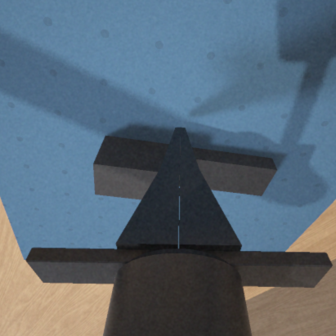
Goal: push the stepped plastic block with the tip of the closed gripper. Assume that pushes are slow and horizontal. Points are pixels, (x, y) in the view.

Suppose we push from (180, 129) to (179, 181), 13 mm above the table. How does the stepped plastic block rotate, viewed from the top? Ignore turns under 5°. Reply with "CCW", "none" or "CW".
CW
